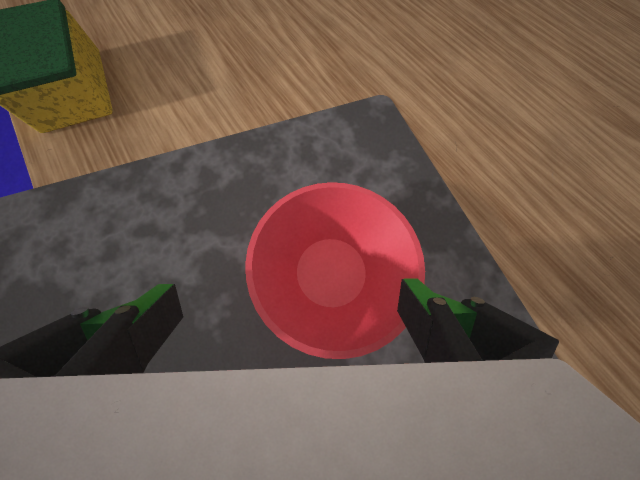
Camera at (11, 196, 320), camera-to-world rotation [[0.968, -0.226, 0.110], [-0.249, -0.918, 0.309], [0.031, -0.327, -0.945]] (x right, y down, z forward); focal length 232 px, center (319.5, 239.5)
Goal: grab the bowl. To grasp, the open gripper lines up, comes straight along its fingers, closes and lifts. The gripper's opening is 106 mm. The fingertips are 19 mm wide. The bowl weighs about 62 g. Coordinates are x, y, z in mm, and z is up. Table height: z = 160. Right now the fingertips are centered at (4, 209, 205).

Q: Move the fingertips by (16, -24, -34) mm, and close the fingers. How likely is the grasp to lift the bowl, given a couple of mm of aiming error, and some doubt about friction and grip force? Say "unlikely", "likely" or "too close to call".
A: unlikely

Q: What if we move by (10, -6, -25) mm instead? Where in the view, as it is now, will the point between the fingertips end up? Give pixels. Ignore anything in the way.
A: (313, 307)

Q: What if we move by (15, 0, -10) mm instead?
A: (320, 292)
